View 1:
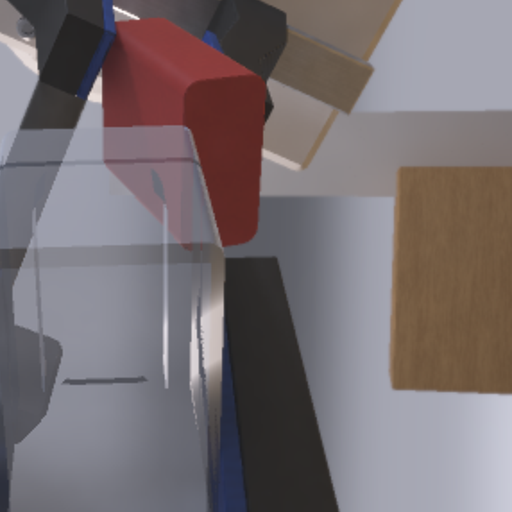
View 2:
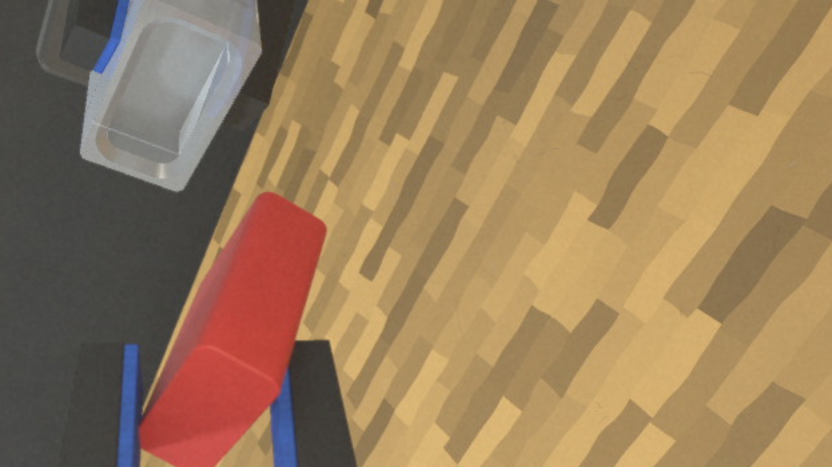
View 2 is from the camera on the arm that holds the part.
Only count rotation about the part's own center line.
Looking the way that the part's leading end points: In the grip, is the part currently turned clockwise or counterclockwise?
clockwise
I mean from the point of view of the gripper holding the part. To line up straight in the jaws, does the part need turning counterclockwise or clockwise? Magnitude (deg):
26 degrees counterclockwise
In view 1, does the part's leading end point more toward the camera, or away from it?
toward
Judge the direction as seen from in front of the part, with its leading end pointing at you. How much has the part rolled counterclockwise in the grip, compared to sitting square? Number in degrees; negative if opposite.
26
